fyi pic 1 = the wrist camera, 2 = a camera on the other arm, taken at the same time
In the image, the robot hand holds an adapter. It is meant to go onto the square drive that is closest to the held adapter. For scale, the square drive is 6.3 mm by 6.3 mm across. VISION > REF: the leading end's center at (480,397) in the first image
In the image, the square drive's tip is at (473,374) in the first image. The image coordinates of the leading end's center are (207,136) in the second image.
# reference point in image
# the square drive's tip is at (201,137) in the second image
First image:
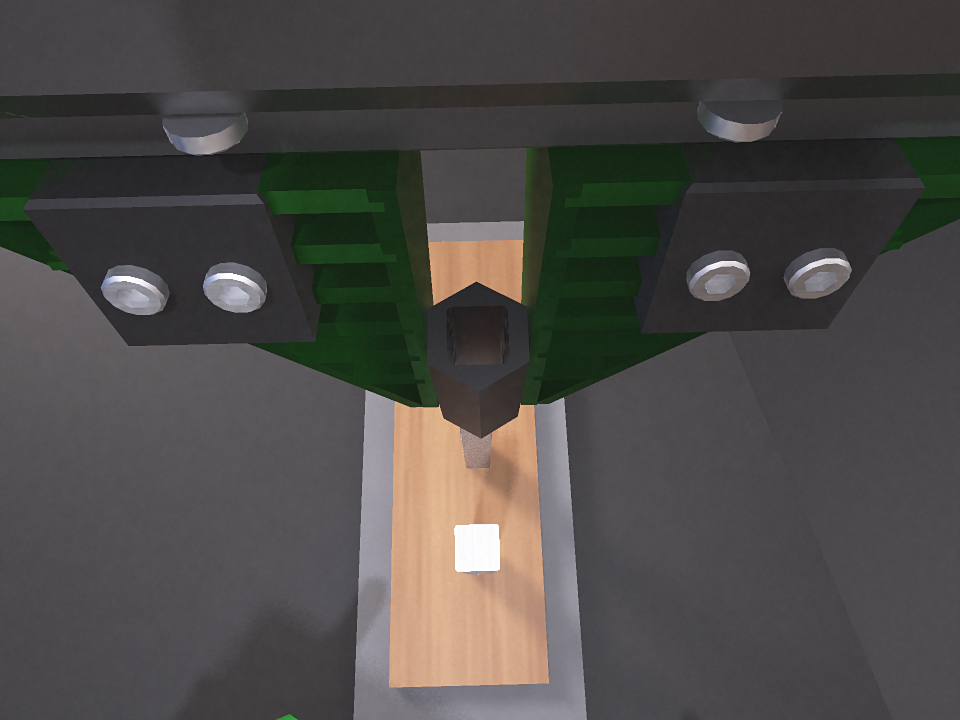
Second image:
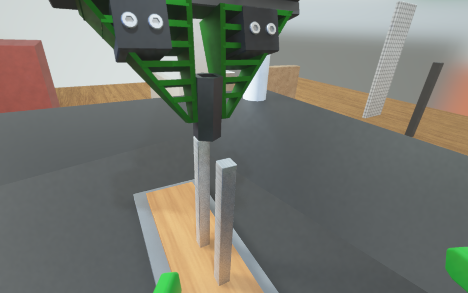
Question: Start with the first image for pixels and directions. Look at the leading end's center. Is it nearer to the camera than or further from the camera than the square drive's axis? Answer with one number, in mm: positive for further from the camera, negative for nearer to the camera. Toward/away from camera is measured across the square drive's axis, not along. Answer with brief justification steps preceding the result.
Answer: The first image: leading end at (480,397), square drive at (473,374)
The second image: leading end at (207,136), square drive at (201,137)
Let g be the gap along the axis, d the offset away from the first image's camera, and s the offset to the right in the first image
s ≈ 0.9 mm
In the first image it looks -3.5 mm out along the axis: 0.31 g + 0.95 d - 0.01 s = -3.5
In the second image it looks 0.7 mm out along the axis: 0.91 g + 0.38 d + 0.15 s = 0.7
Solving: g = 2.5 mm, d = -4.5 mm
Final answer: -4.5
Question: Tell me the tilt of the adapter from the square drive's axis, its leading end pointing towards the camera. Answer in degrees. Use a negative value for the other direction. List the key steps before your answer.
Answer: If it were straight, the adapter would be seen about 16° from end-on
It's seen about 14° from end-on
Its top leans 16 - 14 = 2° nearer to the camera, so its leading end points further from the camera
Final answer: -2
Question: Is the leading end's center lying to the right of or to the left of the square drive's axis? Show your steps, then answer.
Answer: Leading end at (480,397), square drive at (473,374)
Gap along the axis ≈ 2.4 mm
Pushed straight on, it lands at (480,401)
Its miss has a component of 5.8 px to the right
Scale that way ≈ 6.47 px/mm
Offset = 5.8 / 6.47 = 0.9 mm
Final answer: right
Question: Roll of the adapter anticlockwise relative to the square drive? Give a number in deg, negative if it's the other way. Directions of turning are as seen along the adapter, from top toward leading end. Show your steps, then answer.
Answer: Across its leading end, its midline runs from (443,398) to (516,396)
Matched to the square drive, that would run from (443,398) to (516,396)
So it's rolled about 0°
Final answer: 0
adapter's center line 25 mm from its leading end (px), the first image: (477,341)
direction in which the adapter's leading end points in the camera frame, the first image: [0.01, 0.30, 0.95]
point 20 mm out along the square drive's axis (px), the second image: (201,96)
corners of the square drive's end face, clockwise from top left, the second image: (193,136), (205,134), (210,139), (197,141)
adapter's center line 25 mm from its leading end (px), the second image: (207,81)
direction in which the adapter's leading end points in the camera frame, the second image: [-0.06, 0.89, 0.46]
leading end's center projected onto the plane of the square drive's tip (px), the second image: (207,141)
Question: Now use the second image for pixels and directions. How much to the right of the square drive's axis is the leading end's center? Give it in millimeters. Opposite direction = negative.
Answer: 2.5
